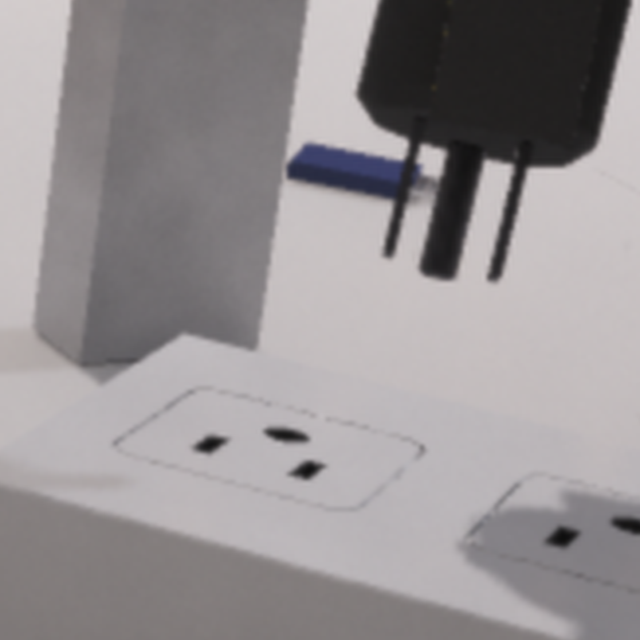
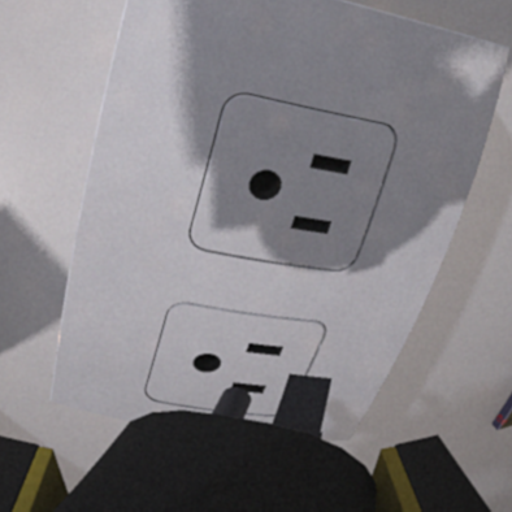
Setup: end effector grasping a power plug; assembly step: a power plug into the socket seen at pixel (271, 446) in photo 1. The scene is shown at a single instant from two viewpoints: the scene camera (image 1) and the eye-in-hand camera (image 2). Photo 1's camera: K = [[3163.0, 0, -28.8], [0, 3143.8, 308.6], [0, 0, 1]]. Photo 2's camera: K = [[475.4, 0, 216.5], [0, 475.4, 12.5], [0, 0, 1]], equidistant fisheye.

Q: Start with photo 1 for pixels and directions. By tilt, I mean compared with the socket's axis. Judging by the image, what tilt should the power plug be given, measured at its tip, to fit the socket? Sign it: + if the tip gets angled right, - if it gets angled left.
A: 4°

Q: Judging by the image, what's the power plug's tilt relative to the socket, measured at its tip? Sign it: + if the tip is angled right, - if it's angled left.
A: -4°

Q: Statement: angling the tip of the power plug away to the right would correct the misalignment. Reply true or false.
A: true

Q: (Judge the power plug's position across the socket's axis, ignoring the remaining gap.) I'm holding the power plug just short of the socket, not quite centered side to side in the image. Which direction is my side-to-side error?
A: Rightward.

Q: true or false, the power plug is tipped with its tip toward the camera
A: true

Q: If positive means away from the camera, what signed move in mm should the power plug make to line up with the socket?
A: +4 mm
